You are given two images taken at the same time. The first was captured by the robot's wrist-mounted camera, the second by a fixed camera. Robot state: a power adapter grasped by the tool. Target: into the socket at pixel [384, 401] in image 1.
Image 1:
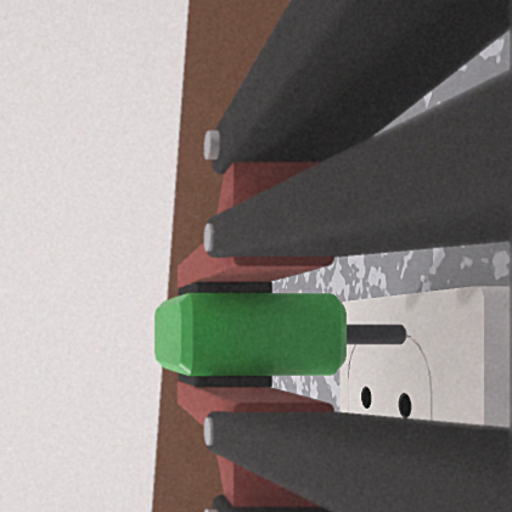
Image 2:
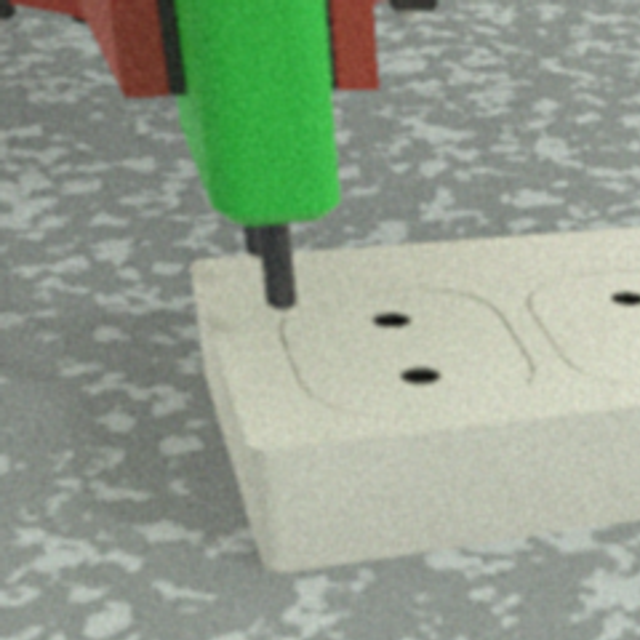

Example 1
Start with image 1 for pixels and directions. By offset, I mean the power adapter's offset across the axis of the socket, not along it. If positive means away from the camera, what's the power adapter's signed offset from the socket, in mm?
-13.1 mm
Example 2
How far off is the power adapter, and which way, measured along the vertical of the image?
15.6 mm toward the top
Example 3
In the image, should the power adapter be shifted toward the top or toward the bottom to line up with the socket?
Toward the bottom
